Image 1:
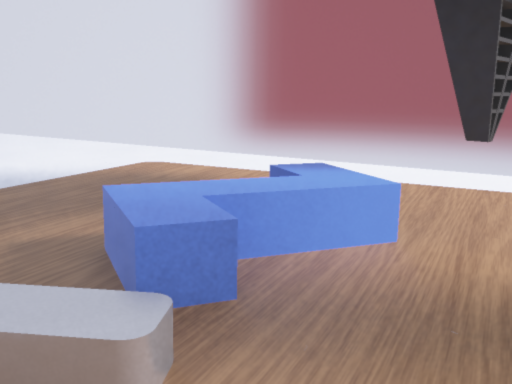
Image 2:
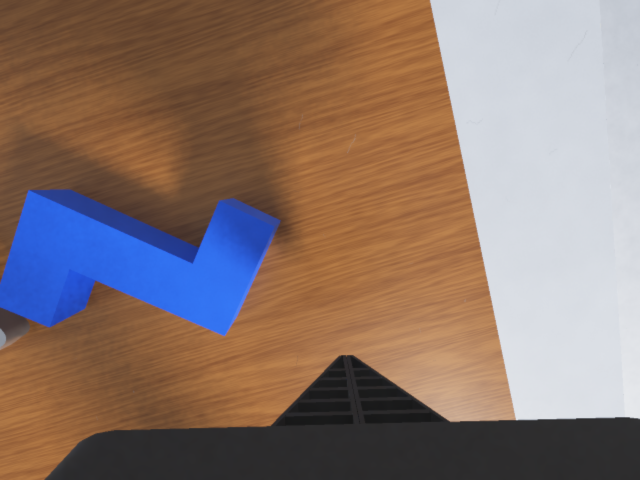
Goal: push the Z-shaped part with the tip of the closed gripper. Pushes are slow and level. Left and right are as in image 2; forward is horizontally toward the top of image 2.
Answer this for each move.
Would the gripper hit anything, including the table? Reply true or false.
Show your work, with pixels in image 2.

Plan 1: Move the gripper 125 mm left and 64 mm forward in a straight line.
Path of the gripper's tip: (346, 364) to (49, 227)
Height above the table: 36 mm to 36 mm
Nothing is in the way.
Answer: false
